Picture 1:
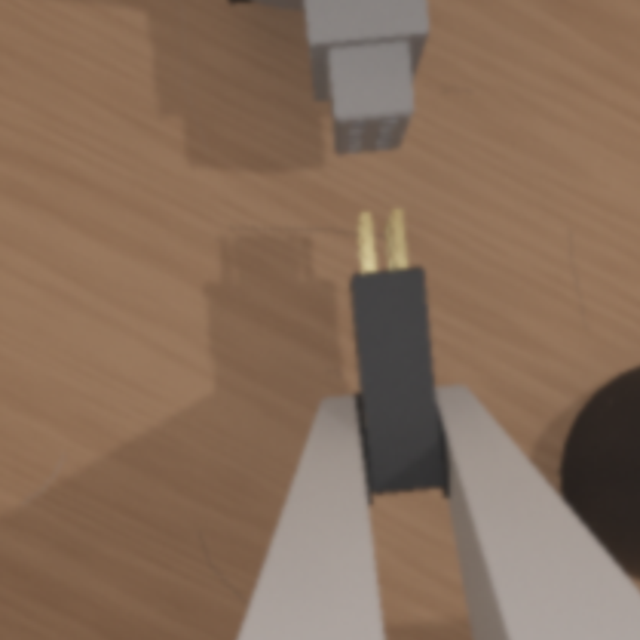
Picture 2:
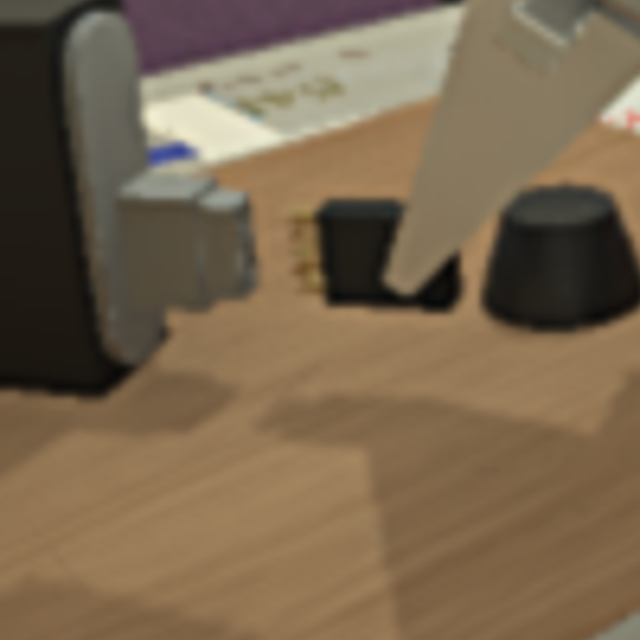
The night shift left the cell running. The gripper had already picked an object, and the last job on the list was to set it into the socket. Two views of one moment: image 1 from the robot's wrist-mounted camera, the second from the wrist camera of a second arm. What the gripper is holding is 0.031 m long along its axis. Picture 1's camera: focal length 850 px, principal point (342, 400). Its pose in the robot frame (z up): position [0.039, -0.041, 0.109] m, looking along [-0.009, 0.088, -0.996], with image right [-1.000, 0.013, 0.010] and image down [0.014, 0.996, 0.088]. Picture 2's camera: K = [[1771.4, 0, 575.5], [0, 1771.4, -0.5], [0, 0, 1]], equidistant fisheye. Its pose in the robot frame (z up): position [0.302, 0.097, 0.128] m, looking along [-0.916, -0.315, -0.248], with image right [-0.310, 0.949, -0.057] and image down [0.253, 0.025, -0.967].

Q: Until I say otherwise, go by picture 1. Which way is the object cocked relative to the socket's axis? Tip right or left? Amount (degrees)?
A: 0°
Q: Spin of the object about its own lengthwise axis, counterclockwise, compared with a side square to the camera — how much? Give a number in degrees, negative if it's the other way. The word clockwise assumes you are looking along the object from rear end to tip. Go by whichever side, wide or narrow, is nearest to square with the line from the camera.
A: -4
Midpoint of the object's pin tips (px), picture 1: (378, 219)
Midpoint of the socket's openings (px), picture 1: (371, 136)
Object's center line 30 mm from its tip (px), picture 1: (401, 467)
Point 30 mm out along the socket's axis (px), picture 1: (394, 389)
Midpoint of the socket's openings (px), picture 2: (247, 246)
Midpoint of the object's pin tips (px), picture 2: (294, 249)
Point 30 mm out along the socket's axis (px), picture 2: (397, 254)
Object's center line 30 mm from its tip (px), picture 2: (447, 257)
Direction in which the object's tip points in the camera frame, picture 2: [-0.97, 0.00, 0.24]
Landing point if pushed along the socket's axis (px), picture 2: (247, 247)
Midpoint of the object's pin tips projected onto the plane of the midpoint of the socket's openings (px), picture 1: (370, 136)
